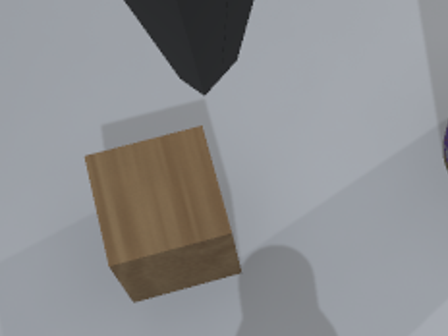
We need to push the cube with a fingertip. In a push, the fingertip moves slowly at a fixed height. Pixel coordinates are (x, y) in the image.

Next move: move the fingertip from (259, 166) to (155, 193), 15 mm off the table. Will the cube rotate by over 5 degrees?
Yes.
